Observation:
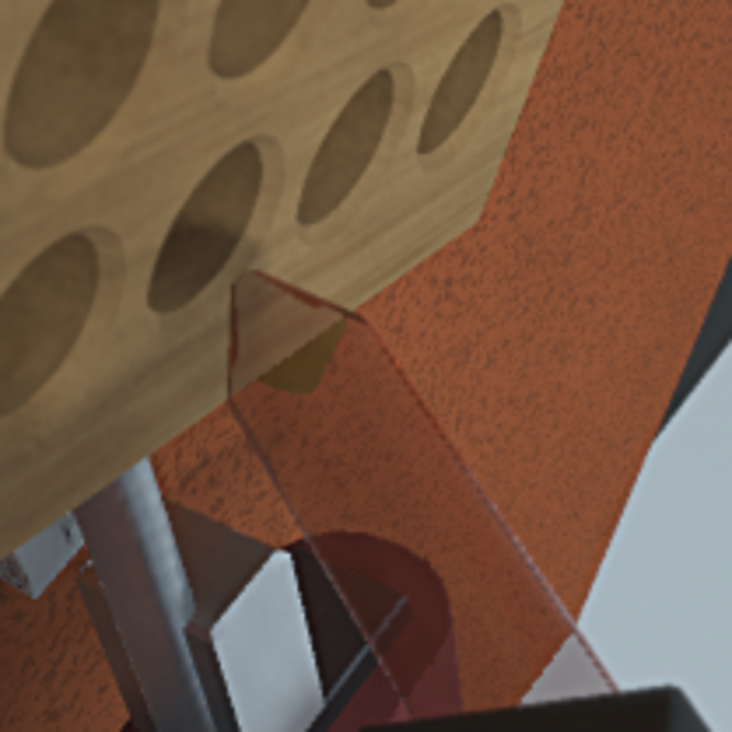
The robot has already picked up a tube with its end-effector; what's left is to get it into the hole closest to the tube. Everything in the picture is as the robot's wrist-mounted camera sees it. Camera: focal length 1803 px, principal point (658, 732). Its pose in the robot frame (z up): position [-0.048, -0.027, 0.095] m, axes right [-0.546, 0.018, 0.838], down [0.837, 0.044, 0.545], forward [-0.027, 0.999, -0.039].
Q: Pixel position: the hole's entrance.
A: (218, 237)
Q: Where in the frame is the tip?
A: (249, 286)
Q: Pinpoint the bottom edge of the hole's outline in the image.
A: (168, 320)
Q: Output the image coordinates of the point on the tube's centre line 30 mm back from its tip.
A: (435, 579)
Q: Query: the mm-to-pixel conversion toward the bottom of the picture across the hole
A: 14.2
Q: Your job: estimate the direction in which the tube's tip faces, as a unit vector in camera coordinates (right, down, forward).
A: [-0.49, -0.72, 0.49]
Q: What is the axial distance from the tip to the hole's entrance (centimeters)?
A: 0.5 cm
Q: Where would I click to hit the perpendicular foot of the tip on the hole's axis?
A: (271, 272)
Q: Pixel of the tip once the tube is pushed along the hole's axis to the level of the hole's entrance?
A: (195, 251)
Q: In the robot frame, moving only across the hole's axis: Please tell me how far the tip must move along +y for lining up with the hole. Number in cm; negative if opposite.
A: +0.2
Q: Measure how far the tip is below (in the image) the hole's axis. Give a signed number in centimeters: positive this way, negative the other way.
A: +0.2
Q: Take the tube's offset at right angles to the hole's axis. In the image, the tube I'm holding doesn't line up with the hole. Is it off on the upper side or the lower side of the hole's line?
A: lower
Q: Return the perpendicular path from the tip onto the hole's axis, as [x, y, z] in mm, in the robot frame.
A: [-1.9, 2.0, 0.0]
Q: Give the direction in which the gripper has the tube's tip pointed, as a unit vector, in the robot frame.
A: [-0.35, 0.45, -0.82]
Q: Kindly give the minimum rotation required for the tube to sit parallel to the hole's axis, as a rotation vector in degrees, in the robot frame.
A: [-28, -21, 0]
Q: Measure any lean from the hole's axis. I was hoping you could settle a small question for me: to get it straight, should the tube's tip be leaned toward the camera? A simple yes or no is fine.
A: Yes
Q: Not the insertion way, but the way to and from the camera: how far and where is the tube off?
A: 2 mm too close to the camera
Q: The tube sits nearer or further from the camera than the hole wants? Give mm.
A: Nearer, 2 mm.
